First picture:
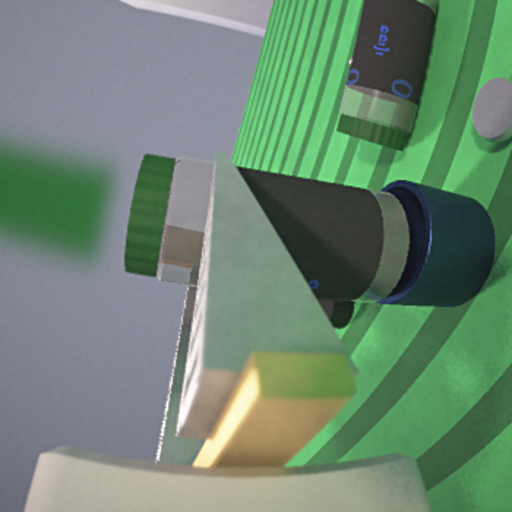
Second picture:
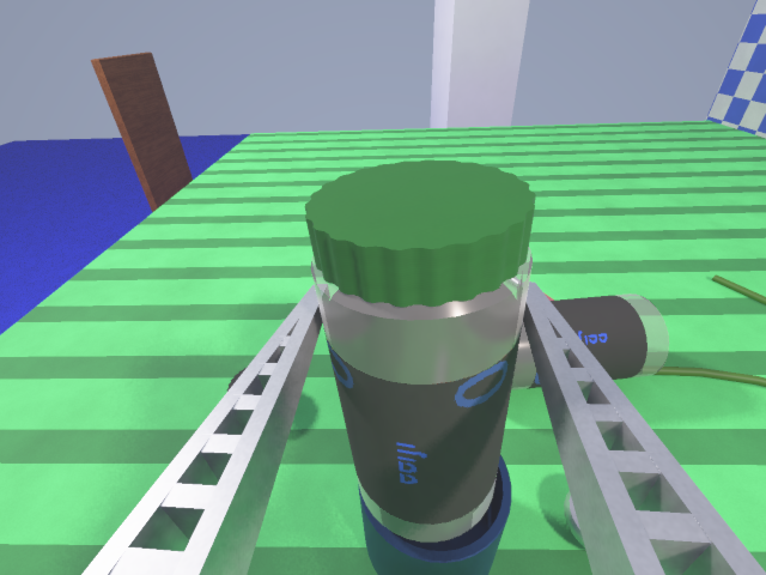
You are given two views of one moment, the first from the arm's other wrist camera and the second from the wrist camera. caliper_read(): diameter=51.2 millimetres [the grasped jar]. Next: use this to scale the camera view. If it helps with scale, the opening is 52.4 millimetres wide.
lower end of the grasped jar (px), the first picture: (378, 247)
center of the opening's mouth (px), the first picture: (389, 241)
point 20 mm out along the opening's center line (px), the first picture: (354, 235)
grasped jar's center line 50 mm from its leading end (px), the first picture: (278, 235)
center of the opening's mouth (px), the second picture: (433, 474)
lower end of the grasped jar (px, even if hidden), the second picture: (425, 469)
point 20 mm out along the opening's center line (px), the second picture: (435, 444)
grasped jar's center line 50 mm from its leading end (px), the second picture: (422, 380)
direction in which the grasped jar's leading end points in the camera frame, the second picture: [0.08, 0.82, 0.57]
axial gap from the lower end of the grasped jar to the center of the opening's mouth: 0.48 cm
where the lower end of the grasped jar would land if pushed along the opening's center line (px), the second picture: (424, 476)
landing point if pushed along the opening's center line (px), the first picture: (386, 248)

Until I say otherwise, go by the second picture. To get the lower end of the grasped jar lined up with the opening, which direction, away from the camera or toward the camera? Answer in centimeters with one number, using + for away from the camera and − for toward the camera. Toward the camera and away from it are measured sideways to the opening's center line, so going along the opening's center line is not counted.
+0.12

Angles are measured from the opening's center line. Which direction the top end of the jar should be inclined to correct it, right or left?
It should be inclined to the right.

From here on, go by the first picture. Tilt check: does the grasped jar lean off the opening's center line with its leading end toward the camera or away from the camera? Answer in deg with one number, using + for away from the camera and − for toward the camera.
-1
